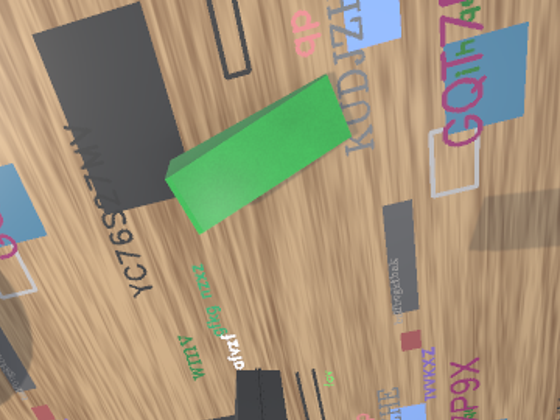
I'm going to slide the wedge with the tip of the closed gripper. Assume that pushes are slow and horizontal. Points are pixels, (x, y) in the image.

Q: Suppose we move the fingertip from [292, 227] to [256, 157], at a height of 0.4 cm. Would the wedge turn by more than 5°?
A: Yes.
